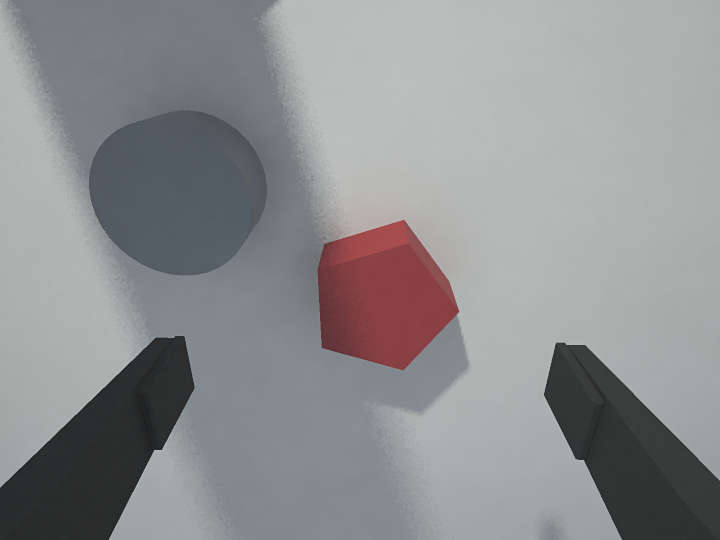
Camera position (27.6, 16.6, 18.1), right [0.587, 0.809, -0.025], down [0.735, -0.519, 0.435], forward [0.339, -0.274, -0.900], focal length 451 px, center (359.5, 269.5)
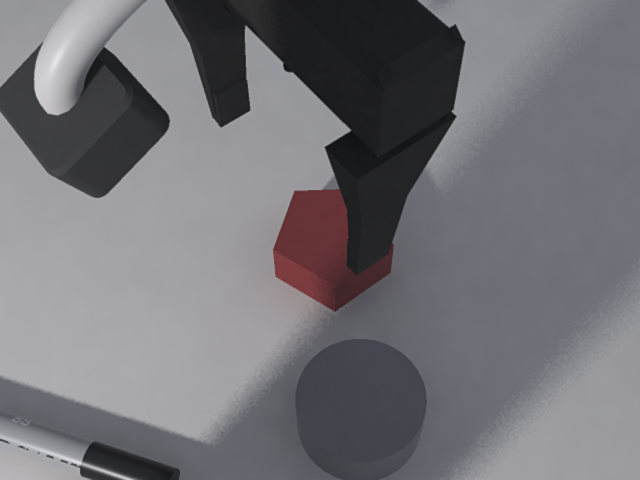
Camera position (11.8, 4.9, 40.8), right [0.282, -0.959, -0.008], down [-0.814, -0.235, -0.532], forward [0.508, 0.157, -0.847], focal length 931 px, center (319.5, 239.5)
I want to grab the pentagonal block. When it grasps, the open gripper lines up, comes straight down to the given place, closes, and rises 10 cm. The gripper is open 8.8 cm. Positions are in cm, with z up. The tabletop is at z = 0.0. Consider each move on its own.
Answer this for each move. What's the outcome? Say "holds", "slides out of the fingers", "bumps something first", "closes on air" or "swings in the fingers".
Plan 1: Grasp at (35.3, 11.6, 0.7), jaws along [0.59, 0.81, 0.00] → holds
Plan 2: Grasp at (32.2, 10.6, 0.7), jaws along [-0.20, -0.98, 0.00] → slides out of the fingers
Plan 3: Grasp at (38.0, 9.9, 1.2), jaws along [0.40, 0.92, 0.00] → slides out of the fingers
